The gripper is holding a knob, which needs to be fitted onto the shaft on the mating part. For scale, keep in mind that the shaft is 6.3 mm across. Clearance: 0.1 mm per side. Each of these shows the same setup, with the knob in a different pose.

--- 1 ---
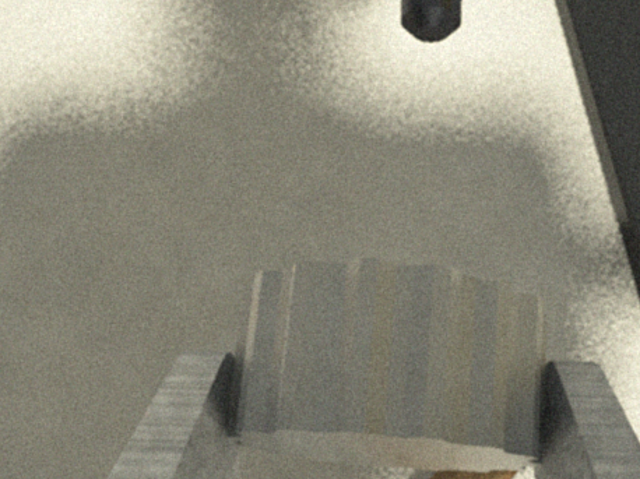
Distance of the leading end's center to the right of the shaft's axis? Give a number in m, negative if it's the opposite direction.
-0.003

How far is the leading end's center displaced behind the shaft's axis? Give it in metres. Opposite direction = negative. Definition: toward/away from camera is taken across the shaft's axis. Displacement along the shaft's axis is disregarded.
0.002

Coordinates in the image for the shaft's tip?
(430, 34)

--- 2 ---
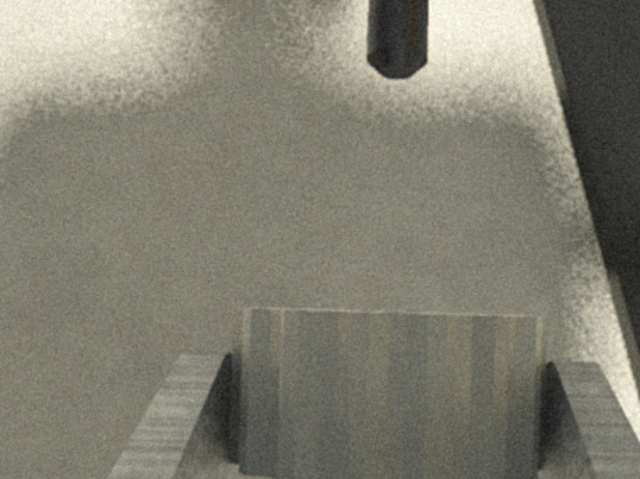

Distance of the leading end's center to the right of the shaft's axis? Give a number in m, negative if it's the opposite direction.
0.000

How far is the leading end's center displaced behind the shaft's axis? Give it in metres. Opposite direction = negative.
-0.002

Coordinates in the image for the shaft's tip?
(396, 72)

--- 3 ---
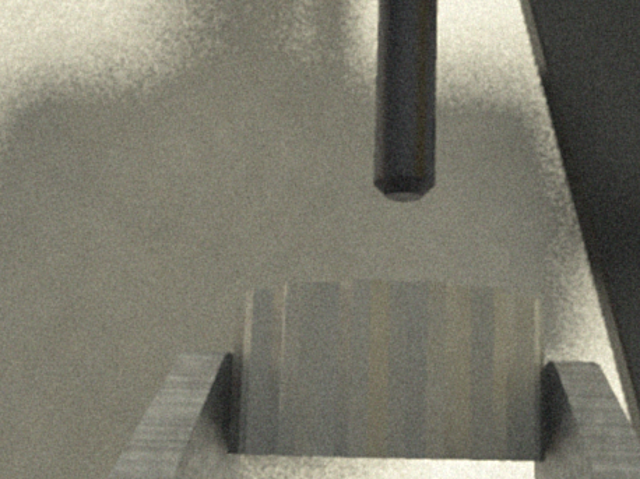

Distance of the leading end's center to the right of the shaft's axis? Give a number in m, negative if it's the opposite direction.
-0.001

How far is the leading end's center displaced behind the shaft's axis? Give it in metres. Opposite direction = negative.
-0.003

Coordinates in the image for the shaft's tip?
(403, 197)

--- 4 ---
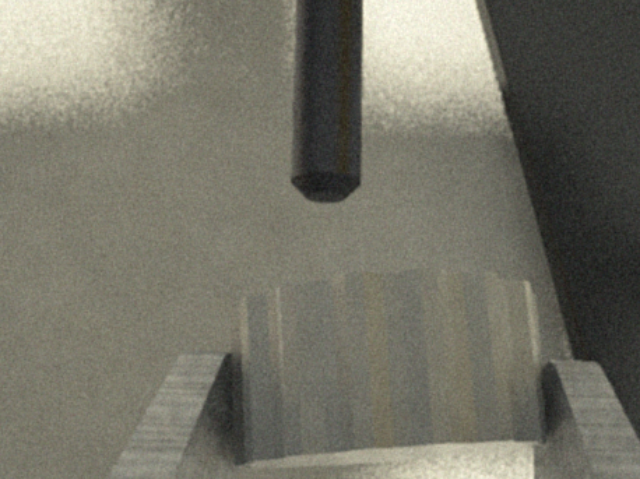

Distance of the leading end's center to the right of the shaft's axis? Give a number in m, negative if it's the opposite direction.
0.005

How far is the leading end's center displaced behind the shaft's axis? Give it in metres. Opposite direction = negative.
0.008

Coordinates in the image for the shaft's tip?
(325, 197)

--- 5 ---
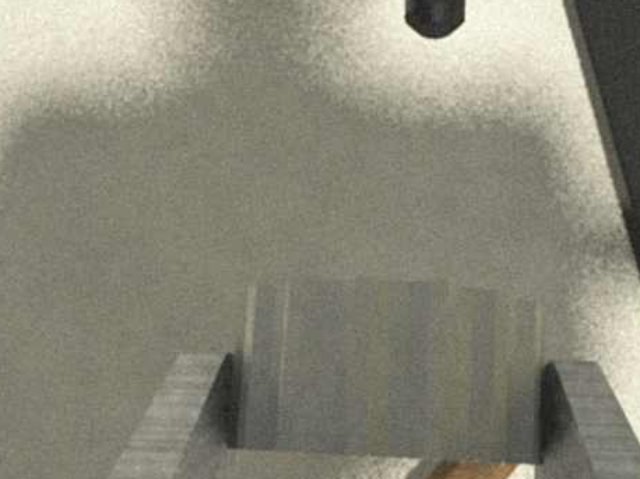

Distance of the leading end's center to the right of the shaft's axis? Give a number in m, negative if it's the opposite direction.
-0.004

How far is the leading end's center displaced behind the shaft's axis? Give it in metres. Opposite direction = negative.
0.000

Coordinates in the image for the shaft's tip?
(434, 31)

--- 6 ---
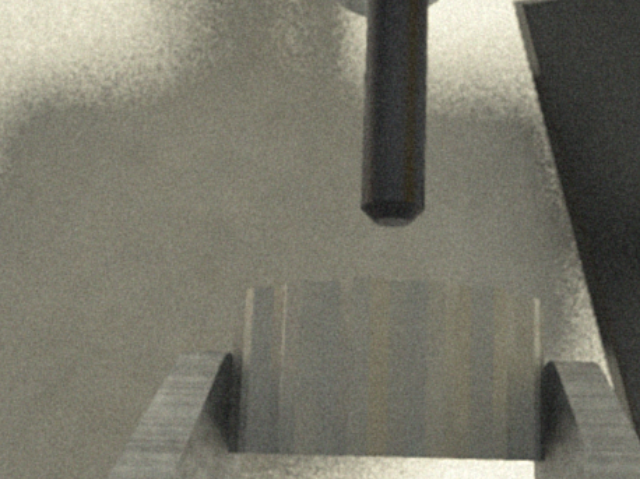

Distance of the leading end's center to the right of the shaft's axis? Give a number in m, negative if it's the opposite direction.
0.000

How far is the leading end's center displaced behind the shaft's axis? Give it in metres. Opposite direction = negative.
0.000

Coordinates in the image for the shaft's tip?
(392, 222)

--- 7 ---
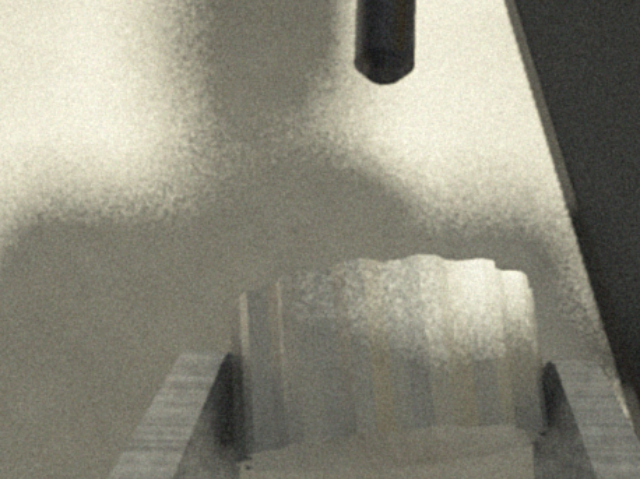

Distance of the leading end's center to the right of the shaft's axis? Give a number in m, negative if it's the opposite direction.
0.000

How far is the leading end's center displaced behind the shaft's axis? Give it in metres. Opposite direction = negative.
0.003

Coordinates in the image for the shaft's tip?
(383, 76)

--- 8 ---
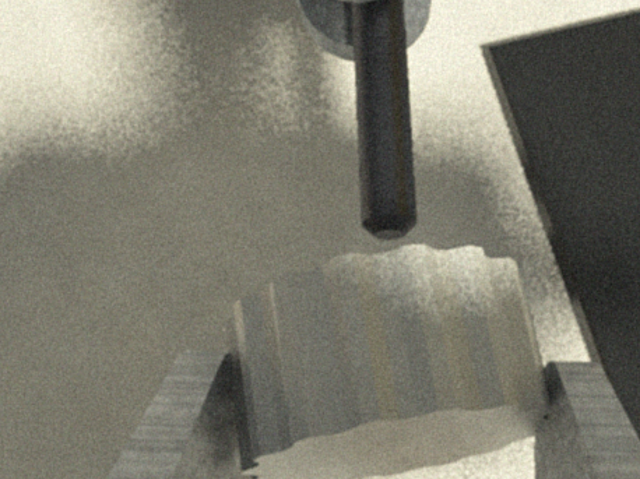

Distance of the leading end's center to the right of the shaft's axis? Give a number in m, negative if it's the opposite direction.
-0.002

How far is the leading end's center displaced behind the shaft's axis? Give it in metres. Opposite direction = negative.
-0.010

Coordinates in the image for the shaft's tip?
(389, 235)
